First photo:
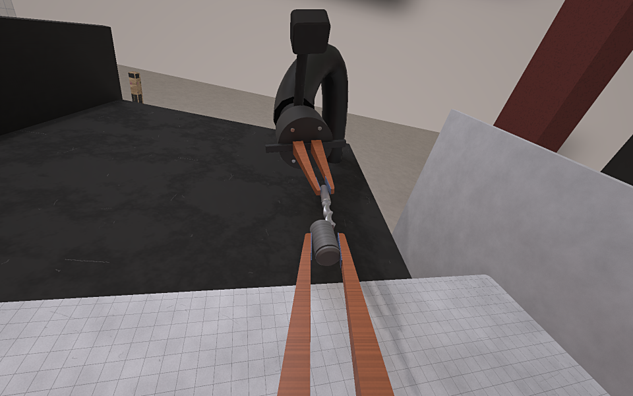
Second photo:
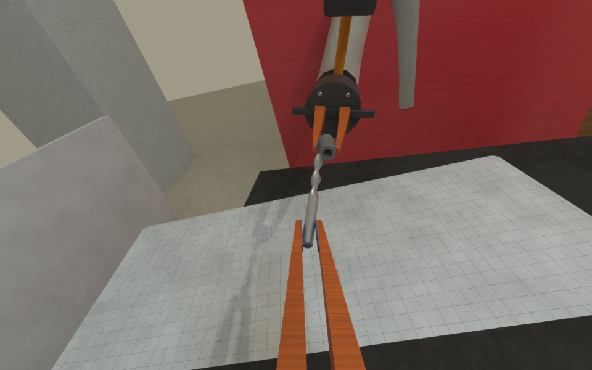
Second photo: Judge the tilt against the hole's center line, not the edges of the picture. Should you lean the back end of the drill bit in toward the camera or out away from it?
toward
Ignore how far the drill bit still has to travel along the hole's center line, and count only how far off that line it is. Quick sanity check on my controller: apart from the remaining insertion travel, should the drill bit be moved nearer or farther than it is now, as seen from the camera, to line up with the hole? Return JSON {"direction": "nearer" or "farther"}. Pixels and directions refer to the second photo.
{"direction": "nearer"}
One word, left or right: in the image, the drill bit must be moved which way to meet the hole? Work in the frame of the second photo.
right
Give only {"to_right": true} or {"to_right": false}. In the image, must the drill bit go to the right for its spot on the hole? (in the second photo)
{"to_right": true}
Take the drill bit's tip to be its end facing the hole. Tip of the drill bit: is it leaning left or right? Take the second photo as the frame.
Right.
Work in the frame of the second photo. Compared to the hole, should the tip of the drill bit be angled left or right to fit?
Left.
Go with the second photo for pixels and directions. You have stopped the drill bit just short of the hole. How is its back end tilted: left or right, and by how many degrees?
Left, 9°
